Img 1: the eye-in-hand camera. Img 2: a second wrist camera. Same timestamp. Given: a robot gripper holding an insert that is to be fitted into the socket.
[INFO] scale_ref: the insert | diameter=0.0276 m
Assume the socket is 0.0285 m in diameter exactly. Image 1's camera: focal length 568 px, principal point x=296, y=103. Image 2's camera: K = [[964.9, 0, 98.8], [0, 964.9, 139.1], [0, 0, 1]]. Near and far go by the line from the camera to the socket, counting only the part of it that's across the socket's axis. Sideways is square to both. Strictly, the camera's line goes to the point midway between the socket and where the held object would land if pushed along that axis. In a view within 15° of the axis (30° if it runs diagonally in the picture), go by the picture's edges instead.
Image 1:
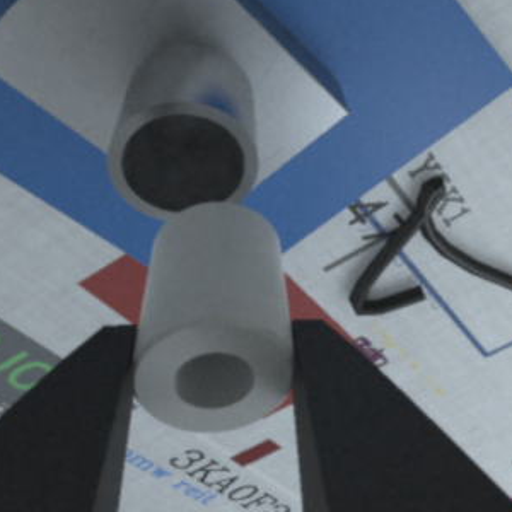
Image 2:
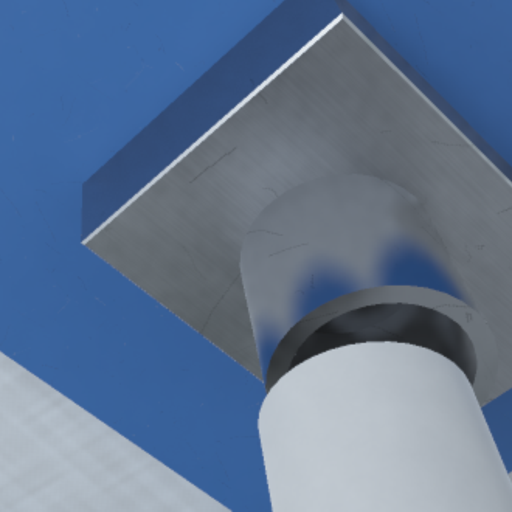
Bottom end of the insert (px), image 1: x=217, y=254
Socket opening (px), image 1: x=184, y=166
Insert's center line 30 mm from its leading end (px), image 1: x=214, y=372
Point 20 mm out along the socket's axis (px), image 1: x=177, y=225
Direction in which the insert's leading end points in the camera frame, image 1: [-0.11, -0.43, 0.90]
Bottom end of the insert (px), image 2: x=365, y=417
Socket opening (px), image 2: x=381, y=377
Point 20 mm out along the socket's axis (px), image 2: x=419, y=483
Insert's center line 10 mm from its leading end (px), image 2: x=384, y=483
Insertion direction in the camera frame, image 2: [0.00, -0.49, 0.87]
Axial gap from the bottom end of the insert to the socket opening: 18.2 mm
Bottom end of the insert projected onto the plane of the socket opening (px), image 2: x=334, y=324
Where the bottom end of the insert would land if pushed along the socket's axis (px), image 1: x=218, y=200
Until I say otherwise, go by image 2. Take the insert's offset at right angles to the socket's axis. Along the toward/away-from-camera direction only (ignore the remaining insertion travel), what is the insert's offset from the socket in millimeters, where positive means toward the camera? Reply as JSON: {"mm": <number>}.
{"mm": 12.4}
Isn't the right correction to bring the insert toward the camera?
No
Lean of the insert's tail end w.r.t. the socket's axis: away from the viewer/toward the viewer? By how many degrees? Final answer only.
Away, 5°
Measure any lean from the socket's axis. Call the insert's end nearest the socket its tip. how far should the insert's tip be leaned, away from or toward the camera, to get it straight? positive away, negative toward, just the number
+5°
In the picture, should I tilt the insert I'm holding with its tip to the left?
Yes
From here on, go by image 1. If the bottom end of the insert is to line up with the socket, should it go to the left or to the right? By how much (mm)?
Left, 8.6 mm
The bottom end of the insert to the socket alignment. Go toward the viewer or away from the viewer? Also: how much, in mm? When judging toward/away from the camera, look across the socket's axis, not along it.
Toward, 9.8 mm
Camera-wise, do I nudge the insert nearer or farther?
nearer
